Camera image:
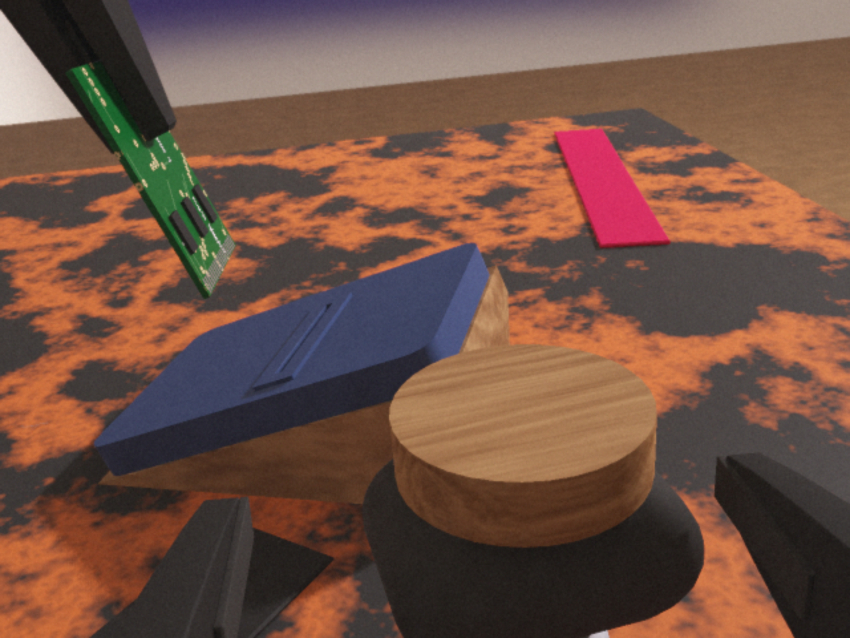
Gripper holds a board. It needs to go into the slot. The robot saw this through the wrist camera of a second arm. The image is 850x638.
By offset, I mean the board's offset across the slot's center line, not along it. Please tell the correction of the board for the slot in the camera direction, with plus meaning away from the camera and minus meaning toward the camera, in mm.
+14.2 mm
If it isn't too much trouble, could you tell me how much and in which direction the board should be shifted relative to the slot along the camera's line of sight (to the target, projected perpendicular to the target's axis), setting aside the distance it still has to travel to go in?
14.2 mm away from the camera
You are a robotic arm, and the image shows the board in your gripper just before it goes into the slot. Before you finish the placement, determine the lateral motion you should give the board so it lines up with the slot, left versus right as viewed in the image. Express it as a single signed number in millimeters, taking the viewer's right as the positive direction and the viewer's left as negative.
+11.6 mm
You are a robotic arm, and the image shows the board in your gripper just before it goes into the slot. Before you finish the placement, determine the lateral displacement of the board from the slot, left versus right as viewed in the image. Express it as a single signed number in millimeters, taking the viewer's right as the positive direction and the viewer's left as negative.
-11.6 mm
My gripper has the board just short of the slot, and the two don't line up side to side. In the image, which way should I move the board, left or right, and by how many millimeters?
Right, 11.6 mm
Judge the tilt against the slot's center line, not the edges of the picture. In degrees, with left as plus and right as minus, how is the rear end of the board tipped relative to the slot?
+3°
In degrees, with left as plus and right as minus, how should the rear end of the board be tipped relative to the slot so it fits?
-3°
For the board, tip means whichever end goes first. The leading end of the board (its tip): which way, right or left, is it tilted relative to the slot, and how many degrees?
Right, 3°
